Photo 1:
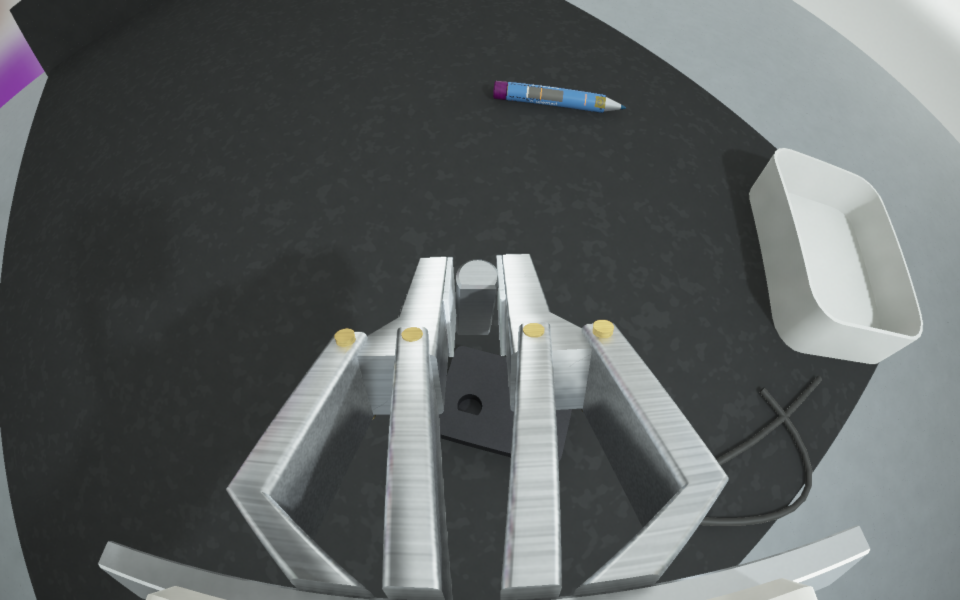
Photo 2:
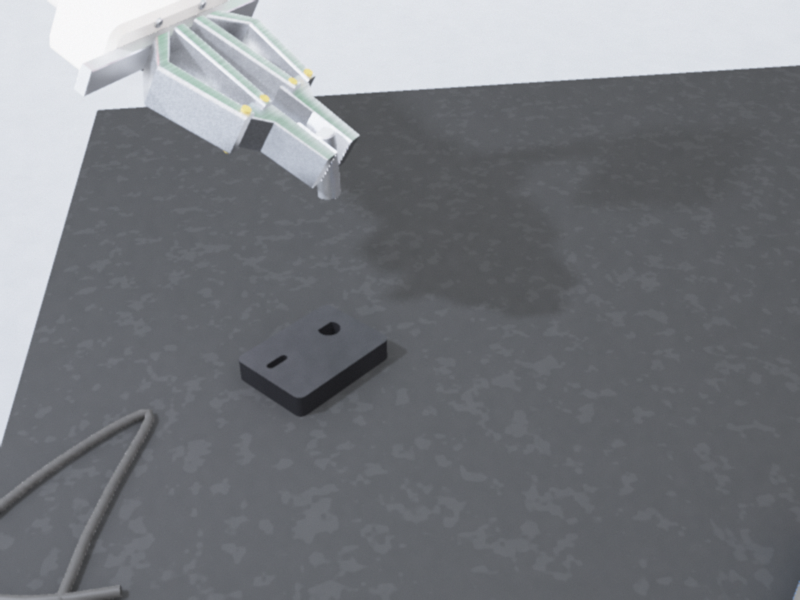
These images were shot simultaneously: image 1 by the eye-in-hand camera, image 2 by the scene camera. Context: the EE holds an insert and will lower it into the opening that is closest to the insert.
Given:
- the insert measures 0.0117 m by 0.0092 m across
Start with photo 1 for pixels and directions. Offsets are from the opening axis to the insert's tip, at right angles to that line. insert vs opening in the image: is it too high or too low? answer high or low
high

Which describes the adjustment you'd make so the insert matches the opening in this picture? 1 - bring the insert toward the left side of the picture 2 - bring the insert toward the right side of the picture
1

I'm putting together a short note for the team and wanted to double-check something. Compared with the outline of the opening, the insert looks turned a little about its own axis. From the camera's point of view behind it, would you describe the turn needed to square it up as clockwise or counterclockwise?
Clockwise

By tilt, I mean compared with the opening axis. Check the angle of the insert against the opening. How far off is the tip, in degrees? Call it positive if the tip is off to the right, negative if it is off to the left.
-2°

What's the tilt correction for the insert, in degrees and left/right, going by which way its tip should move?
2° right
